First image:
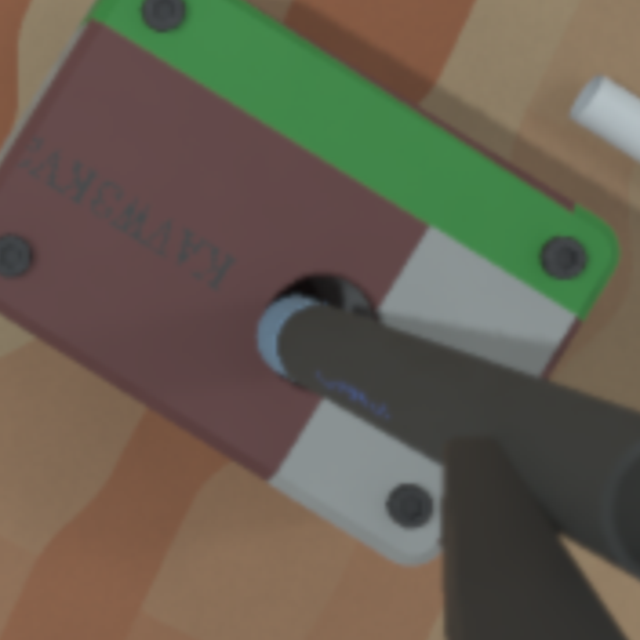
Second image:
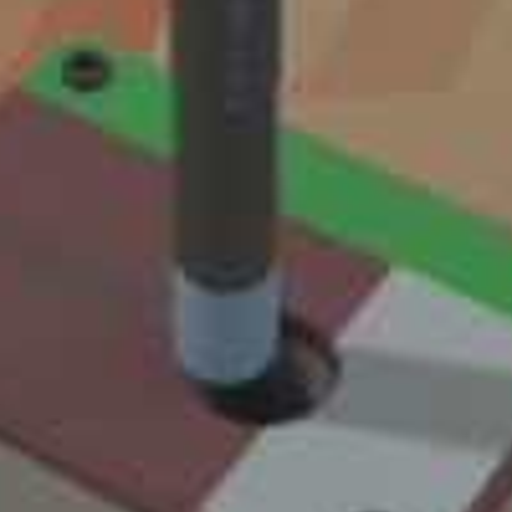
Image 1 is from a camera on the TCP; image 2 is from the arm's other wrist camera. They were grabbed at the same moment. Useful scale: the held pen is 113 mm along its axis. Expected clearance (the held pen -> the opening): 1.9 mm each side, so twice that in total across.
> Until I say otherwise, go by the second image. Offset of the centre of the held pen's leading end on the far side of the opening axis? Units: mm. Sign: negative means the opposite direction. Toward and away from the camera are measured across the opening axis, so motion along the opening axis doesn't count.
-0.1
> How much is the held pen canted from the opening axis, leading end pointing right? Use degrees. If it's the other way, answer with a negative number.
0.0
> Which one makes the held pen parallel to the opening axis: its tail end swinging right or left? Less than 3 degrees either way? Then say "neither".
neither
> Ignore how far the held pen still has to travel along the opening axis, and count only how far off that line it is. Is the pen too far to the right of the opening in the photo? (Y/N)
N
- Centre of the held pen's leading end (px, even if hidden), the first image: (295, 335)
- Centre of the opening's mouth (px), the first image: (323, 333)
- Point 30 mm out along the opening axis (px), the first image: (395, 363)
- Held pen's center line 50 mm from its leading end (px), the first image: (423, 394)
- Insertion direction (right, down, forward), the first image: [0.02, 0.03, 1.00]
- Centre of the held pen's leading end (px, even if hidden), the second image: (225, 351)
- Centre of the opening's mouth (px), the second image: (264, 365)
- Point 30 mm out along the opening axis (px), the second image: (268, 95)
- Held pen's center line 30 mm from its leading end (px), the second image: (225, 78)
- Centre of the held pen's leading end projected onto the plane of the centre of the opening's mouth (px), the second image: (225, 366)
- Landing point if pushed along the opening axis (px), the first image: (291, 334)
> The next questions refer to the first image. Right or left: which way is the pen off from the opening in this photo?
It's off to the left.
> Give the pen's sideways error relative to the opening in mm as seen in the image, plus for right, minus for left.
-3.1 mm
